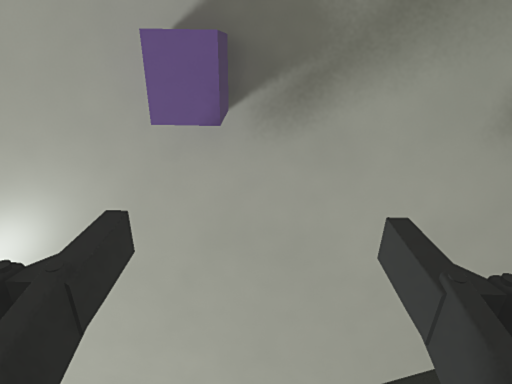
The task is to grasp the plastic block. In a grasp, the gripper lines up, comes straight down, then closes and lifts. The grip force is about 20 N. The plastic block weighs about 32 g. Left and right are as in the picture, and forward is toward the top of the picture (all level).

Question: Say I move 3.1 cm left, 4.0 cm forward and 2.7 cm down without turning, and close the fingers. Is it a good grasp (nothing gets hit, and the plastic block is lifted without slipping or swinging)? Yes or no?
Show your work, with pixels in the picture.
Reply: Open fingertips: [70, 120] and [305, 126]
Their height above the table: 2.4 cm
Way in: clear.
The fingers overlap it by 1.2 cm from their tips.
Width at the pads: 2.7 cm
Once gripped, the pads press on it head-on.
Weight: about 32 g
Center of mass: [191, 76], 1.5 cm horizontally from the middle of where it's gripped
The pads can hold that.
Answer: Yes

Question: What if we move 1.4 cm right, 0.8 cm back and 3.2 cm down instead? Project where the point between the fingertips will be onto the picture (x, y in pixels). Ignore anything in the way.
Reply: [284, 215]

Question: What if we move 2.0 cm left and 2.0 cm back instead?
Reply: [212, 274]

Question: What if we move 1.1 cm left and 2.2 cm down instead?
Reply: [234, 210]
